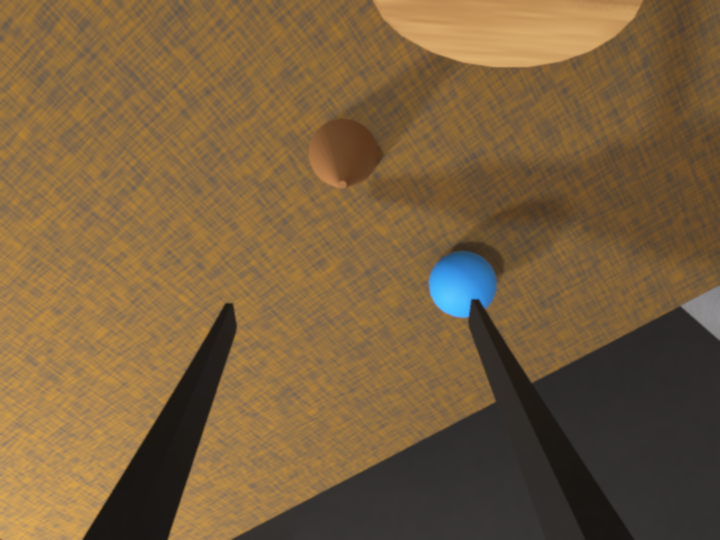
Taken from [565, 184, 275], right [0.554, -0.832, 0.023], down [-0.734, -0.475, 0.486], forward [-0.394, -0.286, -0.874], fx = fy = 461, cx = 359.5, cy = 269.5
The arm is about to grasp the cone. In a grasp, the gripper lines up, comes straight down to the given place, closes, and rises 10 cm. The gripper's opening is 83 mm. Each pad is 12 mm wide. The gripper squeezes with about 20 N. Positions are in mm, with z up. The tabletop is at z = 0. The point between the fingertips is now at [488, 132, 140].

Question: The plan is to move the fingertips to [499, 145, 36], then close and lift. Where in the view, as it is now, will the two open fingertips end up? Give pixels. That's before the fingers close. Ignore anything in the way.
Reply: [263, 177] and [418, 176]

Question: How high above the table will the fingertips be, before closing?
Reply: 36 mm

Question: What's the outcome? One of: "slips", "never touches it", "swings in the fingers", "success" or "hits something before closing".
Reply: success
